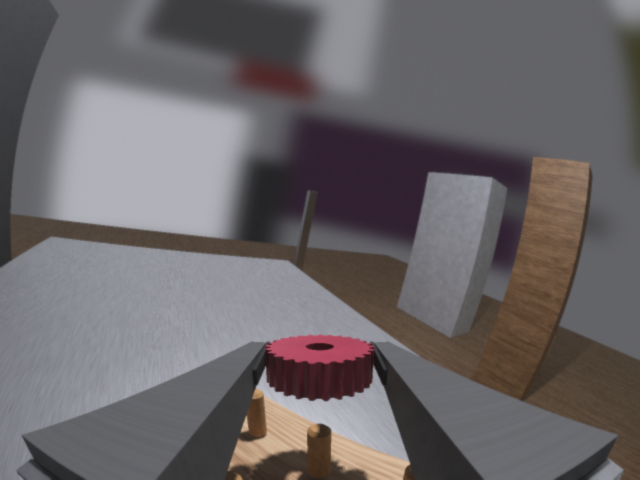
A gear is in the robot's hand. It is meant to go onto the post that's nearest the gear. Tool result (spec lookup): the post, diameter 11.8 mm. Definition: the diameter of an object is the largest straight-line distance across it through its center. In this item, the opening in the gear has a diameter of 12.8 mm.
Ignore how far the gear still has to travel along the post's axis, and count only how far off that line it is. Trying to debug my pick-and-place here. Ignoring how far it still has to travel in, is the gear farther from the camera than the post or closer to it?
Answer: Farther

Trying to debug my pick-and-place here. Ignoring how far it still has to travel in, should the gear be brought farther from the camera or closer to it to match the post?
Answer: Closer

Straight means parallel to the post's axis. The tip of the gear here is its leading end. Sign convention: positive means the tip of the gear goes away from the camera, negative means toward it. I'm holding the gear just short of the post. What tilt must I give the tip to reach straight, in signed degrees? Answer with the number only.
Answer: 4.7
